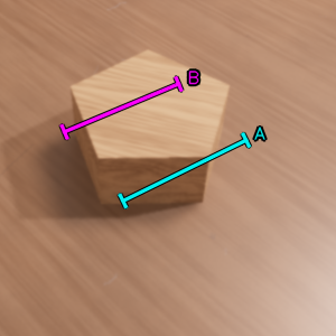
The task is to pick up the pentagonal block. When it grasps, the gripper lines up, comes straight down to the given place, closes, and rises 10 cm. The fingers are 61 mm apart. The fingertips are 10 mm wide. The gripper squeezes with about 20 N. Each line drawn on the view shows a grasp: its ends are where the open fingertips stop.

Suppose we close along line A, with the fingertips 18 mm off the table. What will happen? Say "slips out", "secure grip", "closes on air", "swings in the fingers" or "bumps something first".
slips out
